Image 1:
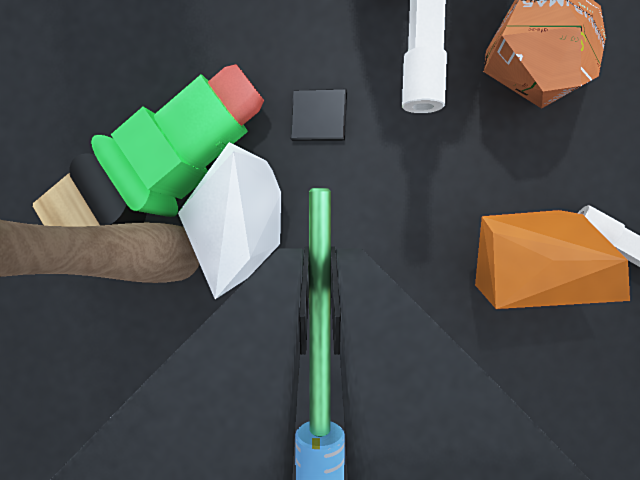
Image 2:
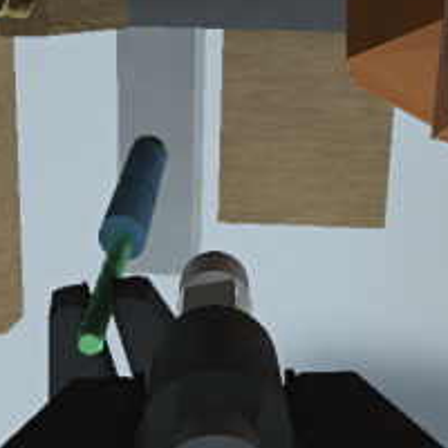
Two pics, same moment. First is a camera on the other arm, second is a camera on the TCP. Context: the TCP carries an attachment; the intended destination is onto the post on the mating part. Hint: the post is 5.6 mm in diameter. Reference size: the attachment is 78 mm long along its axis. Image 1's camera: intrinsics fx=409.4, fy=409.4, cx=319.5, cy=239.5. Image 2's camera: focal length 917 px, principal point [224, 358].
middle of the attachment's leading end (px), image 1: [423, 106]
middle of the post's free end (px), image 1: [320, 188]
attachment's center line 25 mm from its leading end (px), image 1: [426, 20]
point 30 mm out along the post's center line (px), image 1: [320, 63]
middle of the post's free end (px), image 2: [89, 344]
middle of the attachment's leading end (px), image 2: [214, 284]
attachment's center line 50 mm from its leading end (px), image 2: [215, 387]
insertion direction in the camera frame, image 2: [0.01, -0.45, 0.89]
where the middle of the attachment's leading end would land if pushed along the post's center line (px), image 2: [216, 238]
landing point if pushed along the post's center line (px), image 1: [420, 188]

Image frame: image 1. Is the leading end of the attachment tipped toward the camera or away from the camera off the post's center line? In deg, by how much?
toward, 8 degrees

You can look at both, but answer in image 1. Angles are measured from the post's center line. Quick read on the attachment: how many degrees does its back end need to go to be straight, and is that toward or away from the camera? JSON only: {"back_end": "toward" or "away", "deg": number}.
{"back_end": "toward", "deg": 8}

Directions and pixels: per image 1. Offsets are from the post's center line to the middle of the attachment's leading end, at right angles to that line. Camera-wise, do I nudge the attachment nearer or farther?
nearer

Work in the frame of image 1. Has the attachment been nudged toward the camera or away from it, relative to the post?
Away from it

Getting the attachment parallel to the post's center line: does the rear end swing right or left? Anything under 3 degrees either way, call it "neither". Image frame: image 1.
neither
